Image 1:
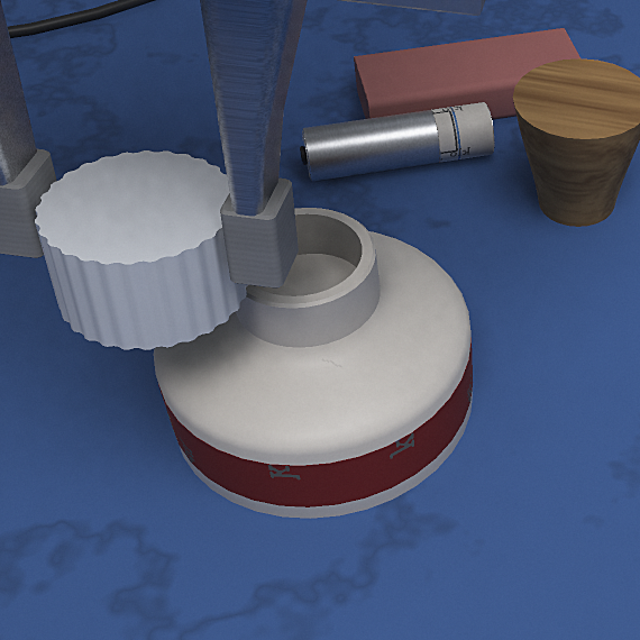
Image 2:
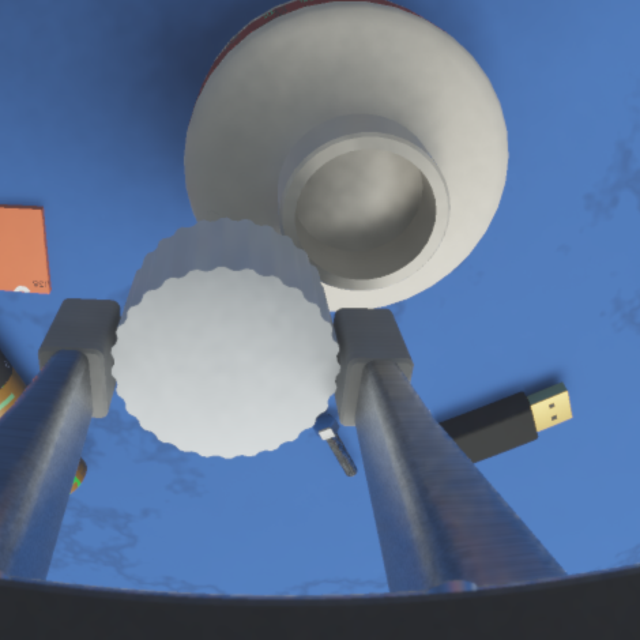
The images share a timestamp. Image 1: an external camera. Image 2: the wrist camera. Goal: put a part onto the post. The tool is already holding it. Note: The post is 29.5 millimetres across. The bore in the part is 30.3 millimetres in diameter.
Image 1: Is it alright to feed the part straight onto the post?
Not yet. Tilt the part's back end 4° left and 3° toward the camera, pivoting on its leading end. Shift the part 27.9 mm right and 5.5 mm away from the camera. Then slide it straight on.
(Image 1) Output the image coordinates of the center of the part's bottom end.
(155, 288)
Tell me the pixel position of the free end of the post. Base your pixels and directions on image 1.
(300, 253)
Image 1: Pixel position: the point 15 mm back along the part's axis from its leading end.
(141, 223)
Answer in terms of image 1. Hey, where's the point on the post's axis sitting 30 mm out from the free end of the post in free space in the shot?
(279, 129)
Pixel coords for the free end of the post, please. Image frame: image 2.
(366, 217)
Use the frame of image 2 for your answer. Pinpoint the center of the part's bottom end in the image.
(227, 309)
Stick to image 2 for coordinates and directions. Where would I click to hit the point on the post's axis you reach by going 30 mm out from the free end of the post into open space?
(398, 316)
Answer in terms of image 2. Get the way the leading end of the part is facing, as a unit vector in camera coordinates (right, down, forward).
[0.03, -0.39, 0.92]
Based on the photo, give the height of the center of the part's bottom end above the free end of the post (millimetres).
3.7 mm
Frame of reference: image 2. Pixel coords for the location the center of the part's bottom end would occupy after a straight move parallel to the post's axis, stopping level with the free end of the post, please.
(228, 298)
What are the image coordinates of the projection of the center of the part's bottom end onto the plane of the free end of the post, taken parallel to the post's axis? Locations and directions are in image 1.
(159, 302)
